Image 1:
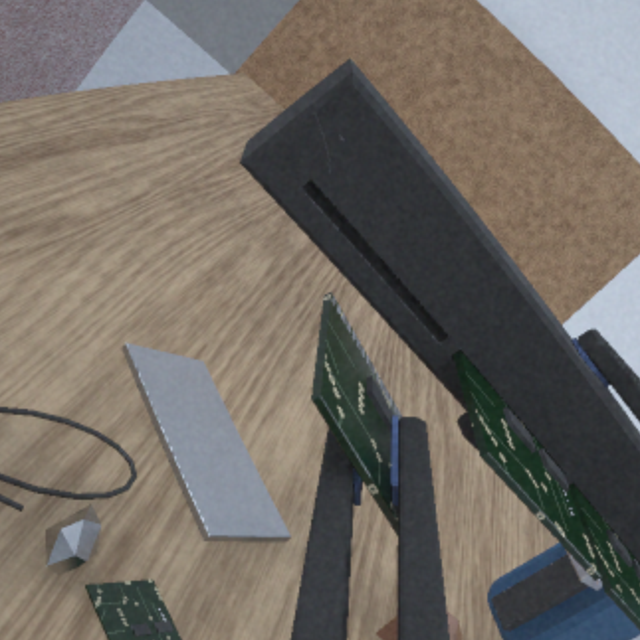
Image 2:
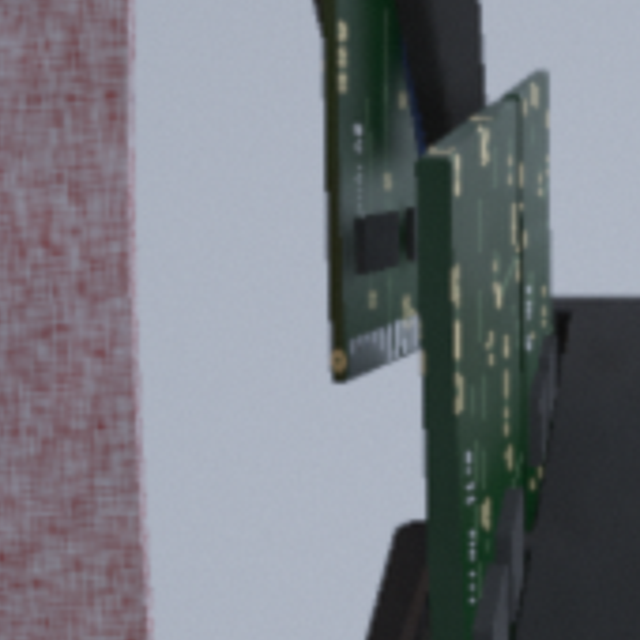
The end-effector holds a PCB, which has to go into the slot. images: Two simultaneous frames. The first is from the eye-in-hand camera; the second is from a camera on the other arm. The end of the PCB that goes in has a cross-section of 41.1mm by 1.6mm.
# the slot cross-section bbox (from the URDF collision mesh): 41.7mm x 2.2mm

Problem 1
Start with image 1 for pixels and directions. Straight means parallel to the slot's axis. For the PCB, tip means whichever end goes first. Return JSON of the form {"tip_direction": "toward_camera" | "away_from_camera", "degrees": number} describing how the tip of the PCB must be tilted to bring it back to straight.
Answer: {"tip_direction": "toward_camera", "degrees": 3}

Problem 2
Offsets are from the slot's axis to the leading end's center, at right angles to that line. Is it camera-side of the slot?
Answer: No.

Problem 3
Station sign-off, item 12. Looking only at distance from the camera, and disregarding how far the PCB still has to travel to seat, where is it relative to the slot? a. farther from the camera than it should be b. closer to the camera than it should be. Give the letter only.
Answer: a

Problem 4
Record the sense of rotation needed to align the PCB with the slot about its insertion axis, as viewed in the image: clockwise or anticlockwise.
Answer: anticlockwise

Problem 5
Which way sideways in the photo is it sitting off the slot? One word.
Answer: left

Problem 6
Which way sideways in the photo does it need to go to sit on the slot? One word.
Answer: right

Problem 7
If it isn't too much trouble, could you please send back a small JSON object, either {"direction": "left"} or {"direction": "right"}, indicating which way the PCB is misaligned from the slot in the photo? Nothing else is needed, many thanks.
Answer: {"direction": "left"}

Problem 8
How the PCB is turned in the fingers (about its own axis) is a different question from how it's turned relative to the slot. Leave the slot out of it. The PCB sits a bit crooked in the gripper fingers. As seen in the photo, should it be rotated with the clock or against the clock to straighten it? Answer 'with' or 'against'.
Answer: with

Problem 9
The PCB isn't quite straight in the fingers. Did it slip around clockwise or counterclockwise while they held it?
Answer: It slipped around counterclockwise, 27 degrees.

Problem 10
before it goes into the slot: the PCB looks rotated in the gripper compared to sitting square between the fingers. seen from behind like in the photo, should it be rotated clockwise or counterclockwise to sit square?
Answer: clockwise

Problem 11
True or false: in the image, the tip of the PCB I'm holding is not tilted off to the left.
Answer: True

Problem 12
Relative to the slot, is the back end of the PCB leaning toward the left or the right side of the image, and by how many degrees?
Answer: Toward the left side, 2 degrees

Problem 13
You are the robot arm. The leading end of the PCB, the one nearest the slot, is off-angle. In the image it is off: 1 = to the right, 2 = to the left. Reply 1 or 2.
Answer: 1
